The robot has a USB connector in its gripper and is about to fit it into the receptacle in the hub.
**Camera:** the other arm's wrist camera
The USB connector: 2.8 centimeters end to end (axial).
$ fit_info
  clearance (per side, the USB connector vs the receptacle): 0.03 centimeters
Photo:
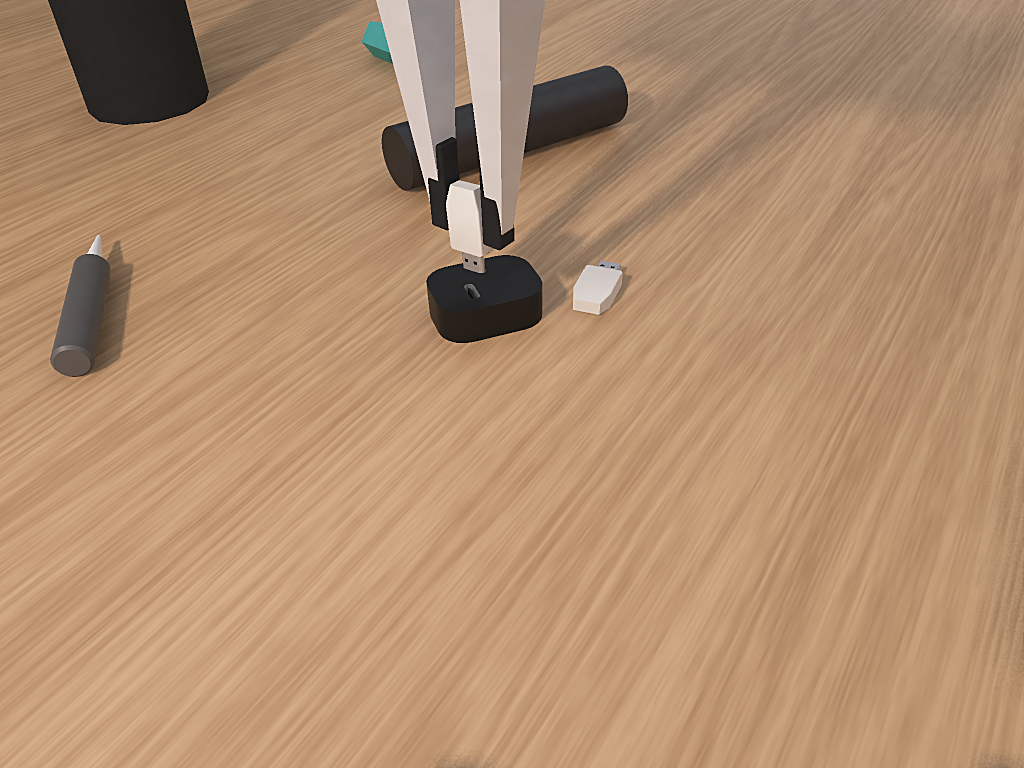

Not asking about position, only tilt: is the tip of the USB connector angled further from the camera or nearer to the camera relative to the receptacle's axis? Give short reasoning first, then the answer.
If it were straight, the USB connector would be seen about 58° from end-on
It's seen about 63° from end-on
Its rear end leans 63 - 58 = 5° further from the camera, so its tip points nearer to the camera
Answer: Nearer
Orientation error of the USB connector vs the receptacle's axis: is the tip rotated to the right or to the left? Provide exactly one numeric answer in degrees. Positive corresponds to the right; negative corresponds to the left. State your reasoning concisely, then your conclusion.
Tip at (474, 269)
20 mm back along its center line: (468, 210)
If it were straight, that would be at (470, 212)
The difference has a component of 2.3 px to the left
At about 3.34 px/mm, that's 2.3 / 3.34 = 0.7 mm
Its rear end leans asin(0.7 / 20) = 2° that way, so its tip points to the right
Answer: 2
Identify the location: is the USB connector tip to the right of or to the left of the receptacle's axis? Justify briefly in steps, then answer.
Tip at (474, 269), receptacle at (472, 291)
Gap along the axis ≈ 7.1 mm
Pushed straight in, it lands at (475, 288)
Its miss has a component of 3.8 px to the right
Scale that way ≈ 3.13 px/mm
Offset = 3.8 / 3.13 = 1.2 mm
Answer: Right
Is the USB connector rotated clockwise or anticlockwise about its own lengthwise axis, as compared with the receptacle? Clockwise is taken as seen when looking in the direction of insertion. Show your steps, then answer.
Across its tip, its midline runs from (464, 266) to (484, 272)
Matched to the receptacle, that would run from (470, 264) to (478, 275)
So it's rolled about 32° anticlockwise
Answer: Anticlockwise
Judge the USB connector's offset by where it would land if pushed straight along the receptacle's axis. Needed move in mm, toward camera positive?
1.3 mm
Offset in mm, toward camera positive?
-1.3 mm
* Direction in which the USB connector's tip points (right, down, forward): [0.07, 0.81, 0.58]
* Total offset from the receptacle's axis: 1.8 mm
